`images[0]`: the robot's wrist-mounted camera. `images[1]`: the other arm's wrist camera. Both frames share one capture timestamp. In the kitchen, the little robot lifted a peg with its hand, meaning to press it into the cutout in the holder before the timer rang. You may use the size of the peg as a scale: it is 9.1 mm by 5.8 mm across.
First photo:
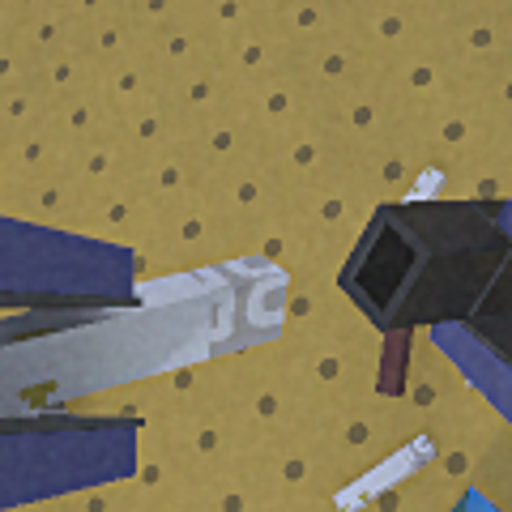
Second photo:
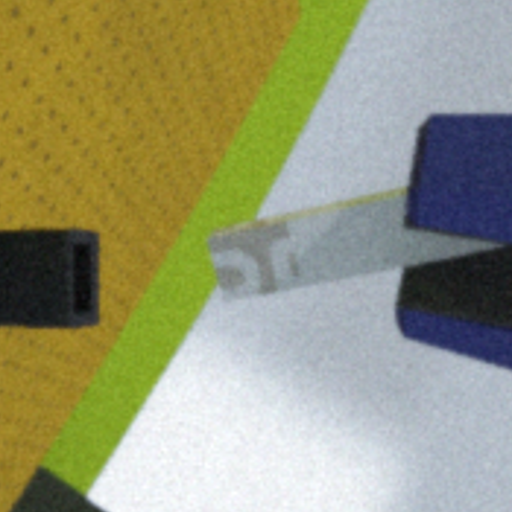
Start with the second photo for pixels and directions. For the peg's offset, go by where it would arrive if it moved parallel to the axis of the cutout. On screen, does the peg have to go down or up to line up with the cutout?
Down
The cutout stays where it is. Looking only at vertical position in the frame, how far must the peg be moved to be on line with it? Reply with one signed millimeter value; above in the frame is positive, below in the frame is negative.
-1.8 mm
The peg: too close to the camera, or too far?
Too close
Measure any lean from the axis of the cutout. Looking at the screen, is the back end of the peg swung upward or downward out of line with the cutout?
upward
